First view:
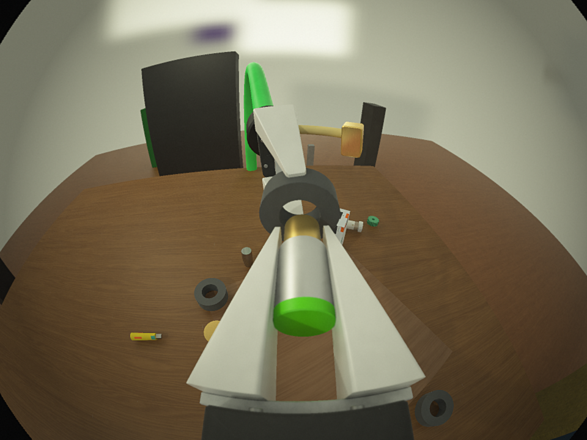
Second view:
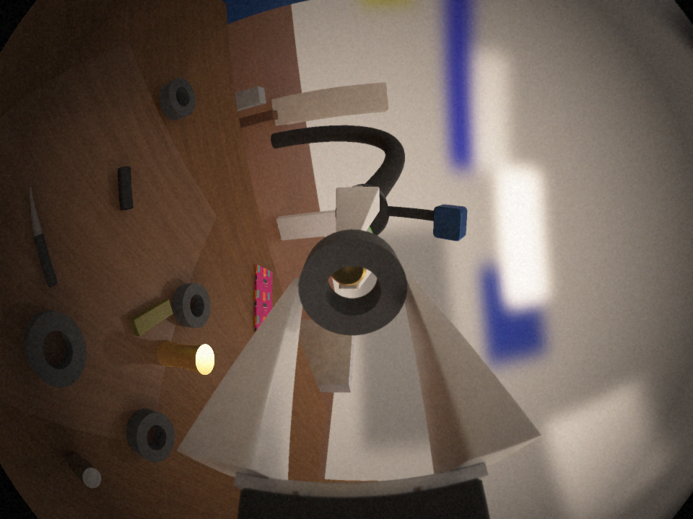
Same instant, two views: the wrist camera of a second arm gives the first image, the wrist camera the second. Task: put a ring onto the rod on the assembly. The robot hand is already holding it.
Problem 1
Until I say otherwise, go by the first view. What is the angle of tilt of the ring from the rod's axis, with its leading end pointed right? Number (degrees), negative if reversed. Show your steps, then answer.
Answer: Leading end at [299, 216]
20 mm back along its center line: [299, 200]
If it were straight, that would be at [299, 202]
The difference has a component of 0.2 px right
At about 1.23 px/mm, that's 0.2 / 1.23 = 0.2 mm
Its tail end leans asin(0.2 / 20) = 1° that way, so its leading end points left
Answer: -1
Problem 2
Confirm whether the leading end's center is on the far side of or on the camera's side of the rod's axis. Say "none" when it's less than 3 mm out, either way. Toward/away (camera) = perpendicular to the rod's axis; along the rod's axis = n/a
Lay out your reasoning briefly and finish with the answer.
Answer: The first view: leading end at [299, 216], rod at [301, 226]
The second view: leading end at [352, 276], rod at [347, 269]
Let g be the gap along the axis, d the offset away from the first view's camera, and s the offset to the right in the first view
s ≈ -1.5 mm
In the first view it looks 7.4 mm out along the axis: 0.61 g - 0.79 d - 0.01 s = 7.4
In the second view it looks 4.3 mm across the axis (right is positive): -0.96 d - 0.29 s = 4.3
Solving: g = 6.9 mm, d = -4.0 mm
Answer: Camera's side
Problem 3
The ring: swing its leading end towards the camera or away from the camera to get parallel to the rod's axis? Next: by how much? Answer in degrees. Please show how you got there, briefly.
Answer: Leading end at [299, 216]
20 mm back along its center line: [299, 200]
If it were straight, that would be at [299, 202]
The difference has a component of 2.3 px towards the camera
At about 1.05 px/mm, that's 2.3 / 1.05 = 2.2 mm
Its tail end leans asin(2.2 / 20) = 6° that way, so its leading end points away from the camera
Answer: 6° towards
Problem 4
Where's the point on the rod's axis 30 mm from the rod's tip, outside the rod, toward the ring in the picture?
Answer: [301, 204]
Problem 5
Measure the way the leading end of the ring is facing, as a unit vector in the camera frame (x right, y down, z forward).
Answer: [0.01, 0.67, -0.74]
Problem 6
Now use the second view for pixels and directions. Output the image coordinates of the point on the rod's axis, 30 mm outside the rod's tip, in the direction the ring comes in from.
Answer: [340, 292]
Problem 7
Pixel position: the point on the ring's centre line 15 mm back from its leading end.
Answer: [352, 287]
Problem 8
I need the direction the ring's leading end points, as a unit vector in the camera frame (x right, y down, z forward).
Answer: [-0.03, -0.36, 0.93]
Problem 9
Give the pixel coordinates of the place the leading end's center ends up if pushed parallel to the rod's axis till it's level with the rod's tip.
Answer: [353, 271]
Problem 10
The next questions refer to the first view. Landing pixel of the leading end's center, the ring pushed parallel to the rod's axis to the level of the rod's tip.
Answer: [299, 222]
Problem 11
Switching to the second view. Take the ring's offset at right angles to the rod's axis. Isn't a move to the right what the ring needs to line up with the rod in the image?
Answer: No
